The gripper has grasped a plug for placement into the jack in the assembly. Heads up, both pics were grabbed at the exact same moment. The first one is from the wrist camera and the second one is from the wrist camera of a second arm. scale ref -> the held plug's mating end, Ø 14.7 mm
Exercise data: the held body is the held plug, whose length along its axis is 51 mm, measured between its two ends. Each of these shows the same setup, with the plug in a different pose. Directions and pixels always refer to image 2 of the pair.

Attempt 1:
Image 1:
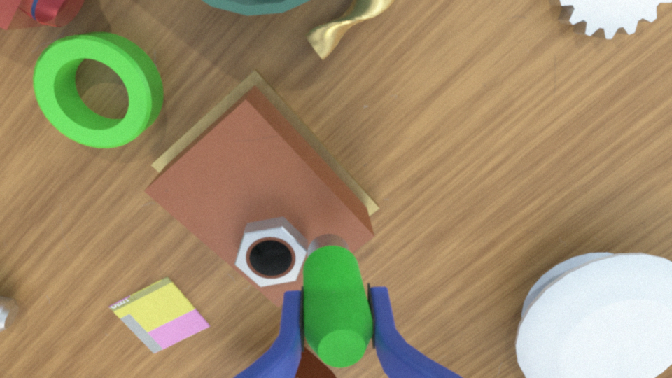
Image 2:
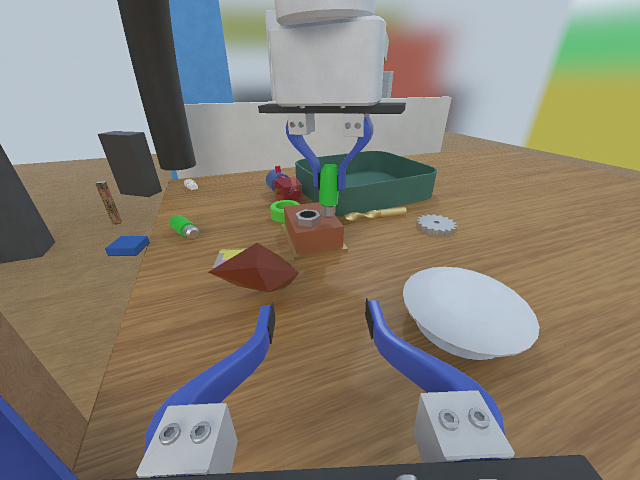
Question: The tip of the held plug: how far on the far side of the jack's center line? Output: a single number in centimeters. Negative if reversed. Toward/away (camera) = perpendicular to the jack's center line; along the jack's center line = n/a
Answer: -0.53
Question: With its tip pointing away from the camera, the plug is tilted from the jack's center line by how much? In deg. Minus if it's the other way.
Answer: -2
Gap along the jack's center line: 0.06 cm

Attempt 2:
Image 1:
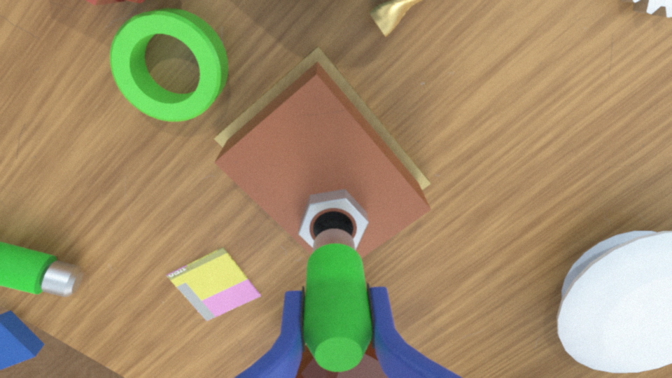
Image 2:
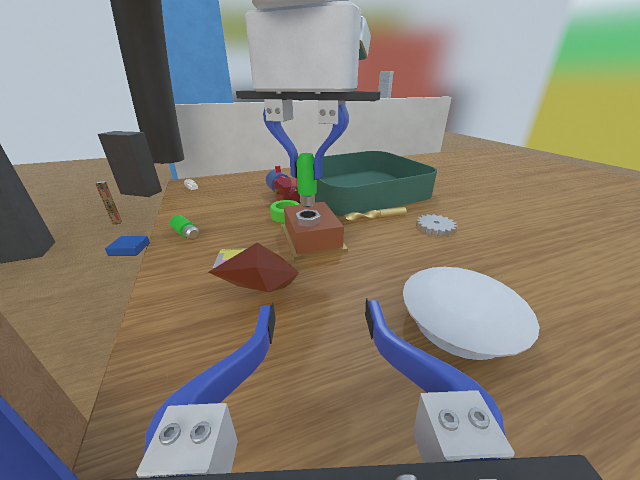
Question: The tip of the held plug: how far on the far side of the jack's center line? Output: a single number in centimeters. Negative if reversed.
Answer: 0.00
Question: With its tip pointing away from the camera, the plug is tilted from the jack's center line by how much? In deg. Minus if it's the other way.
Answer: 0
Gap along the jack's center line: 0.99 cm

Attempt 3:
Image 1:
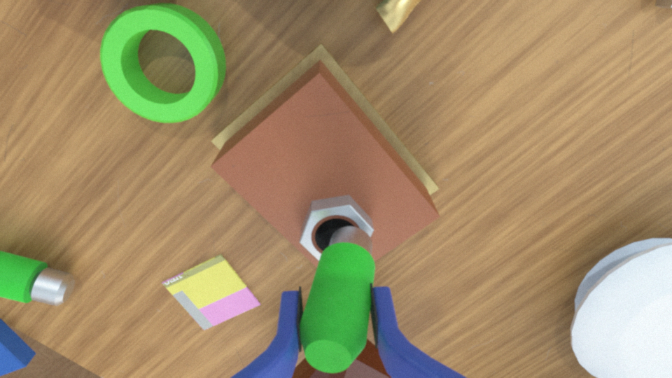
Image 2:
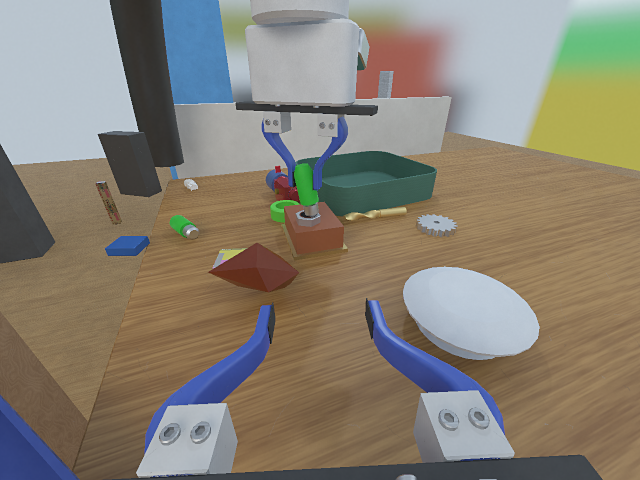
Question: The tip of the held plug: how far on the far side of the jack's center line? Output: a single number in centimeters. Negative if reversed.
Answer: -0.32
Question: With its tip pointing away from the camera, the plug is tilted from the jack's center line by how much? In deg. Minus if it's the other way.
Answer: -2
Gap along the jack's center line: 0.11 cm

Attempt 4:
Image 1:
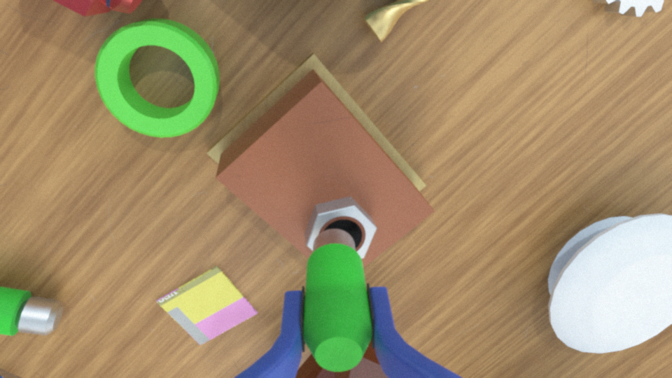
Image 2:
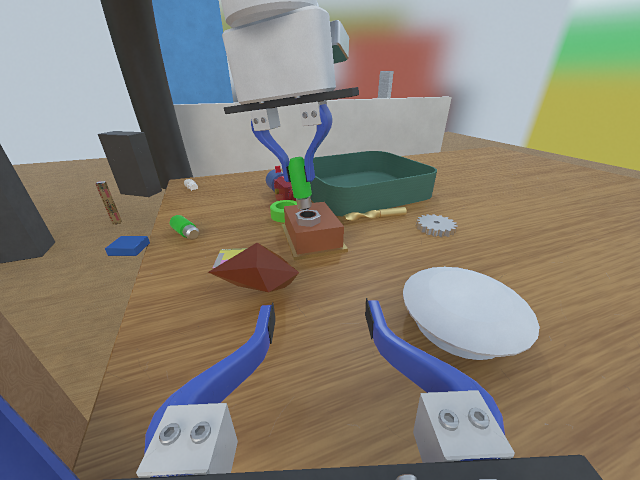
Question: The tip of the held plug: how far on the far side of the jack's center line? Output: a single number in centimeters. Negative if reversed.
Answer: 0.30
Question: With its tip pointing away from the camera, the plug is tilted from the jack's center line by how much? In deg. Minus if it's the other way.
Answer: -3
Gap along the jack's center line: 0.56 cm

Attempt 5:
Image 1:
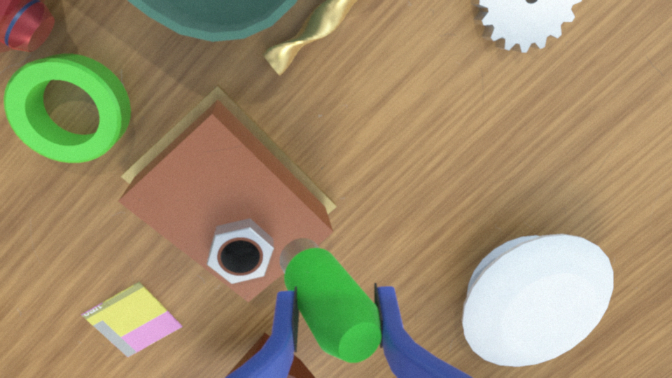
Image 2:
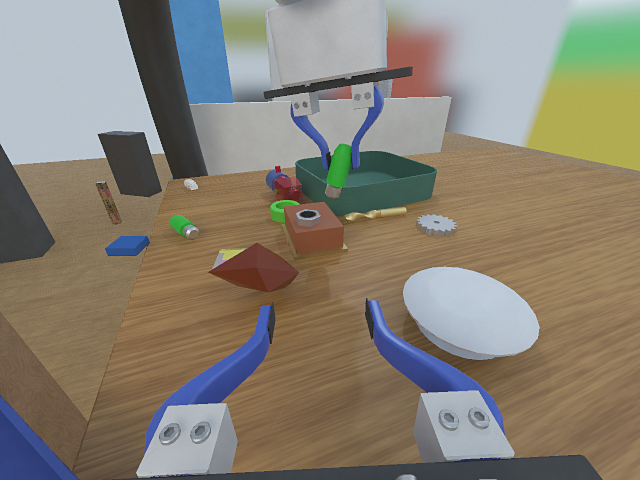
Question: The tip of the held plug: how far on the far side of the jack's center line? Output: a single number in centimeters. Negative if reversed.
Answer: 0.11
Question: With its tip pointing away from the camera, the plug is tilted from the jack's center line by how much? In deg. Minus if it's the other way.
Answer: 2
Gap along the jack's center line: 1.90 cm
